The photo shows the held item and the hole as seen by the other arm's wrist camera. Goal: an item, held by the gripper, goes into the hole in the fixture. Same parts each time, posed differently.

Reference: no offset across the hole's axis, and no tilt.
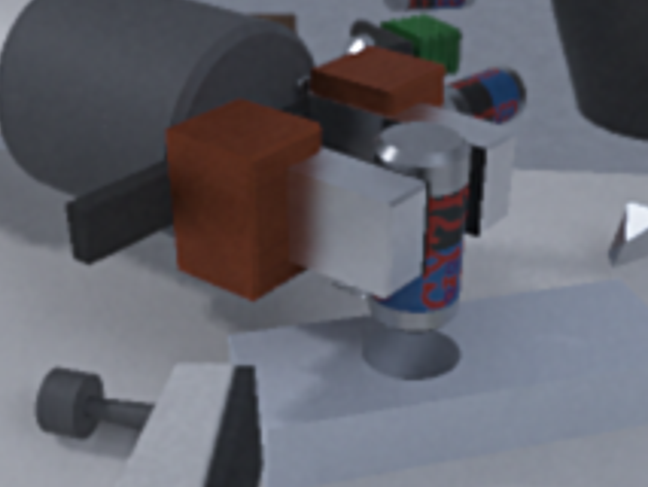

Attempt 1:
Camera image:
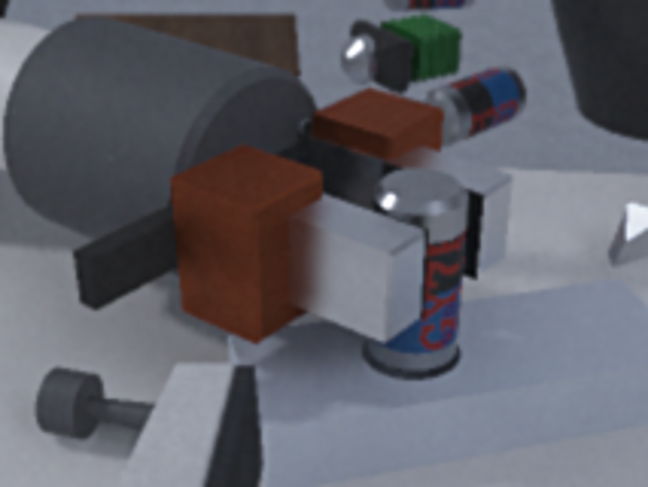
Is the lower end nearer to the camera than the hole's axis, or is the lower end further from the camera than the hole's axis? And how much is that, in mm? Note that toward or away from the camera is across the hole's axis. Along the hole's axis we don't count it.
0.3 mm nearer
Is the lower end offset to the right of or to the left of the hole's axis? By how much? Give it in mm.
0.2 mm right

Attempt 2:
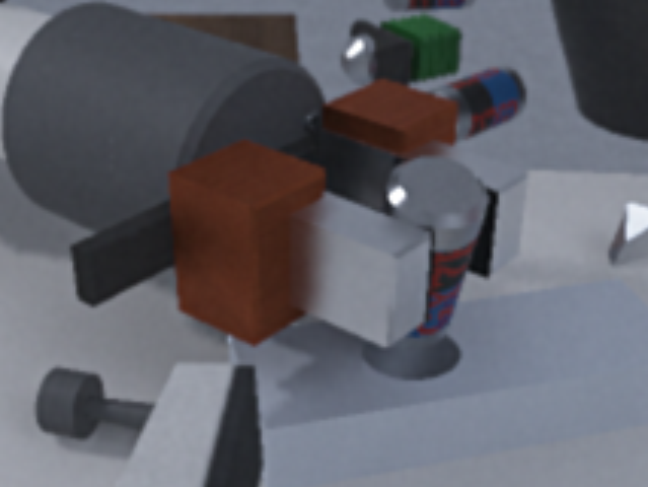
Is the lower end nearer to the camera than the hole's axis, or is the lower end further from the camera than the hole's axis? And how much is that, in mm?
1.3 mm further
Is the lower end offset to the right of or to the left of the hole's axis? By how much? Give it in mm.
2.0 mm left

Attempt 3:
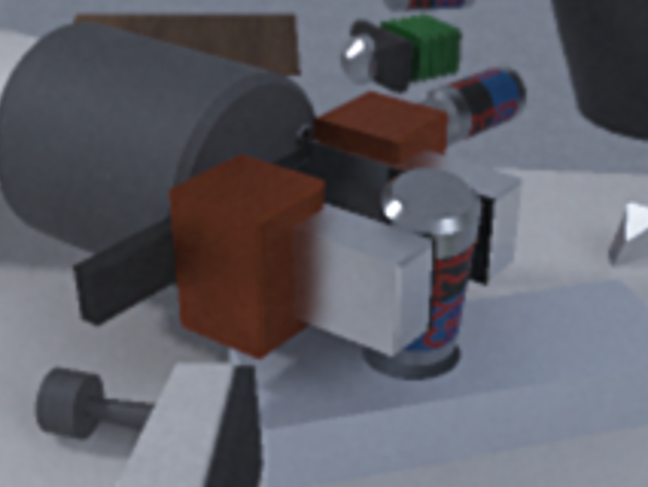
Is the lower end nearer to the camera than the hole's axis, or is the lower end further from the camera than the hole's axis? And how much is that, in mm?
0.0 mm
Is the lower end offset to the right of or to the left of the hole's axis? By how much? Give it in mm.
0.1 mm right

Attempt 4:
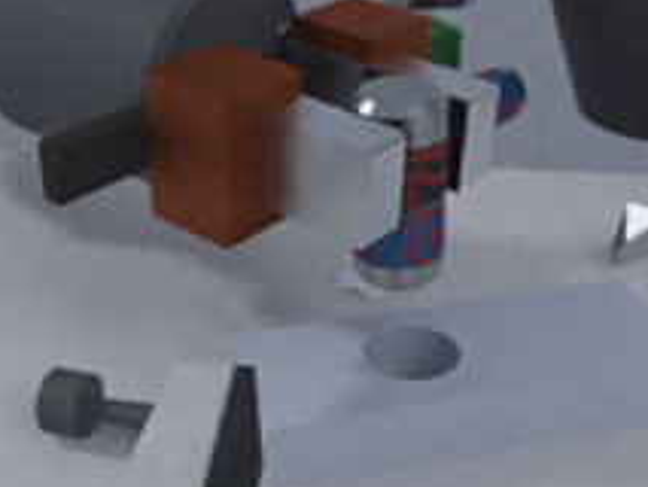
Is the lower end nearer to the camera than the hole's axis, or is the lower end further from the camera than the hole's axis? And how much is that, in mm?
3.1 mm further
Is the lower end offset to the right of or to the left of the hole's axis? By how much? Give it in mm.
4.0 mm left

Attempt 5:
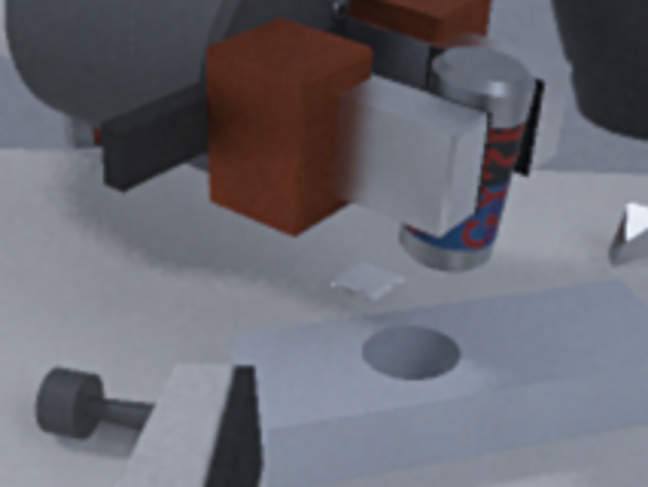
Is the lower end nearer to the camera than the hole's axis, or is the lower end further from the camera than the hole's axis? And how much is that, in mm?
3.4 mm nearer
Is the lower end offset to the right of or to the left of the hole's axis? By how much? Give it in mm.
6.2 mm right

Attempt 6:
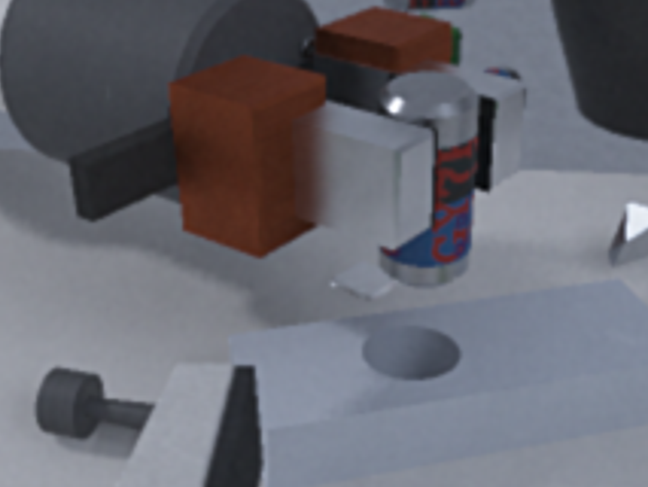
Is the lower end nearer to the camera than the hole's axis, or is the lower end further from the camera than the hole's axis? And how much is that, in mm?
3.4 mm further
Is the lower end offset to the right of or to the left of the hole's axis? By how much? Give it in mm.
2.0 mm right

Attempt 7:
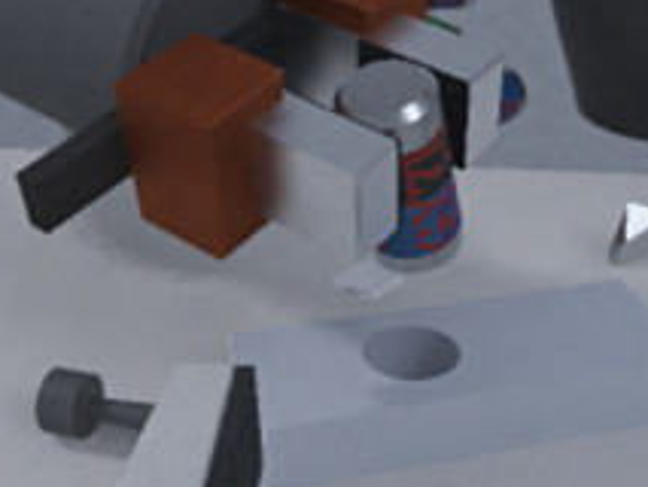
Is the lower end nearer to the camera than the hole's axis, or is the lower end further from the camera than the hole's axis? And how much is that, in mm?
0.3 mm nearer
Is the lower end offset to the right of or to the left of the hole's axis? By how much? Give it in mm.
0.6 mm right
